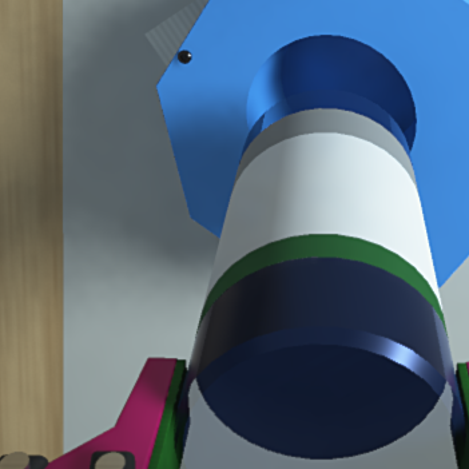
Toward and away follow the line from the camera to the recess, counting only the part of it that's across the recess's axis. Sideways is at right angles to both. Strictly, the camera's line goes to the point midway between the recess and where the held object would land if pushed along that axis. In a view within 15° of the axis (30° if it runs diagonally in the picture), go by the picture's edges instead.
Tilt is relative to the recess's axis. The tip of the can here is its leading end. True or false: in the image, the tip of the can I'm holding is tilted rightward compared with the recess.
False
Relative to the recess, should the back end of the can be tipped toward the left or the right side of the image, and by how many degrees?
Toward the left side, 12 degrees
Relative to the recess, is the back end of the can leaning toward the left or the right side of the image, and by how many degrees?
Toward the right side, 12 degrees
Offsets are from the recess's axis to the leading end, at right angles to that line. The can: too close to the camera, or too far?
Too far
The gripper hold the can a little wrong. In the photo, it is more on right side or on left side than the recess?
Right side
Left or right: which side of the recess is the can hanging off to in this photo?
right
